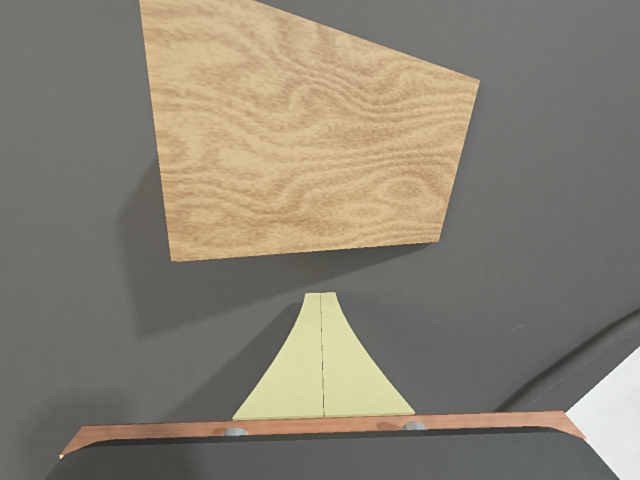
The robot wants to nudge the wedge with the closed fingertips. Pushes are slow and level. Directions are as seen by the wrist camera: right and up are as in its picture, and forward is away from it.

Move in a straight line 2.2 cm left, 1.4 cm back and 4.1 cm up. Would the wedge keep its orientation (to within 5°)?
No.

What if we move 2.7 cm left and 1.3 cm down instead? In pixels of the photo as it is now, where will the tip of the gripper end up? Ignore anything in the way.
(257, 327)

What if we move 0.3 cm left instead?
(313, 297)
